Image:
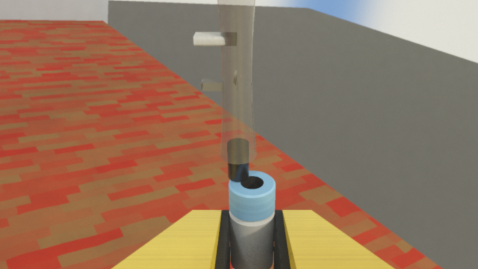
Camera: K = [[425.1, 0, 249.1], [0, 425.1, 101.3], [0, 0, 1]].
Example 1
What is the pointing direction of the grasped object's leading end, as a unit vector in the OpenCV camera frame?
[0.00, 0.92, 0.40]

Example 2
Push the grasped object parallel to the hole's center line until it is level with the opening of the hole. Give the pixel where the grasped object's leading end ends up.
(238, 177)

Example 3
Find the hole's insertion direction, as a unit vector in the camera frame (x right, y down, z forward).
[0.00, 0.92, 0.40]

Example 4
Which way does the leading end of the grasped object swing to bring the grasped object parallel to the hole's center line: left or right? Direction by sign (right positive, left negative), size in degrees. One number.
0.0

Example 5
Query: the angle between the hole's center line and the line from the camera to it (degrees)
56.0°

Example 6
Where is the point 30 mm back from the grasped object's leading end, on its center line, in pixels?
(237, 51)

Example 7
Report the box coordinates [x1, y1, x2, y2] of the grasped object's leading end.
[227, 170, 249, 182]

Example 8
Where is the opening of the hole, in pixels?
(252, 182)

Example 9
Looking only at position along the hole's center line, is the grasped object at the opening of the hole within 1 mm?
yes

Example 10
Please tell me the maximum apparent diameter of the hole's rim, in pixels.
23 px

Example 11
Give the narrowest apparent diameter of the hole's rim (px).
13 px

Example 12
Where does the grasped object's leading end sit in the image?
(238, 176)

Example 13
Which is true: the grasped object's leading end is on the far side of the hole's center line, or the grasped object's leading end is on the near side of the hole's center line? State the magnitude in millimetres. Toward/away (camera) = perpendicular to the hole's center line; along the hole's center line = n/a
far side, 1.9 mm

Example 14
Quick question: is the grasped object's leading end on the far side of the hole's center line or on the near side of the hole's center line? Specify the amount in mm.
far side, 1.9 mm

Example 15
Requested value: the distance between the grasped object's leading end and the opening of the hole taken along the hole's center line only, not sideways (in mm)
0.4 mm
